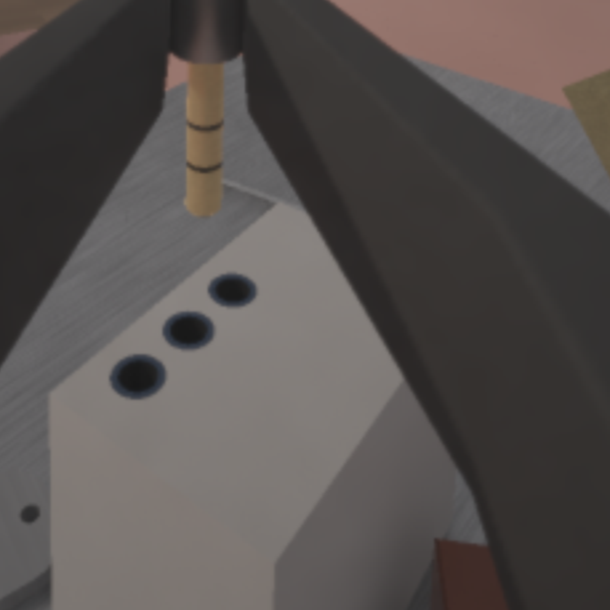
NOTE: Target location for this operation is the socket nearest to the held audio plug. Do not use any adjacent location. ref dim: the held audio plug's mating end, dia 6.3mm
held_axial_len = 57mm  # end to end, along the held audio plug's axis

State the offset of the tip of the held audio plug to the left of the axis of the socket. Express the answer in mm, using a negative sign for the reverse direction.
-2
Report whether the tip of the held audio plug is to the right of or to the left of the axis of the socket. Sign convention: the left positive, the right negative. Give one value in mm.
-2
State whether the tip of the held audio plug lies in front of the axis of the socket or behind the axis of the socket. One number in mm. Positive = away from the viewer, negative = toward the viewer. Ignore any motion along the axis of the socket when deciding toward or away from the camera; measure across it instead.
-2
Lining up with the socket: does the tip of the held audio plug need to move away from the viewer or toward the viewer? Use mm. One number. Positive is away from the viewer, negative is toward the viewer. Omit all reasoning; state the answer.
2
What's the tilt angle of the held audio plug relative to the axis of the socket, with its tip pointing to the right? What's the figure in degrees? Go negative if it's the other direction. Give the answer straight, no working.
0
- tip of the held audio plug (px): [203, 210]
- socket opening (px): [188, 330]
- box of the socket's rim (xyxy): [169, 316, 207, 344]
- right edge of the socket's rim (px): [207, 330]
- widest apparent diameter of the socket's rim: 38 px
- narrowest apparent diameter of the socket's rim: 28 px
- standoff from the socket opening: 25 mm
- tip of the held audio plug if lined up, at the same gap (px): [190, 204]
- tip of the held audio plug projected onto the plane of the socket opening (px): [201, 336]
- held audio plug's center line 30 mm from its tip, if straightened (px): [206, 48]
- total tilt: 0 degrees
